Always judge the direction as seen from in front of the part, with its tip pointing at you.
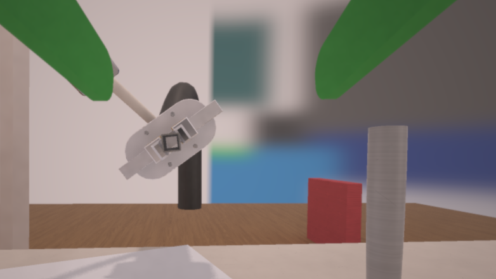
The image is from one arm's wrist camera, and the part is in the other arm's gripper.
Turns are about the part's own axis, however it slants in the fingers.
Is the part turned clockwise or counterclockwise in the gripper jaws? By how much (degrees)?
clockwise, 30°
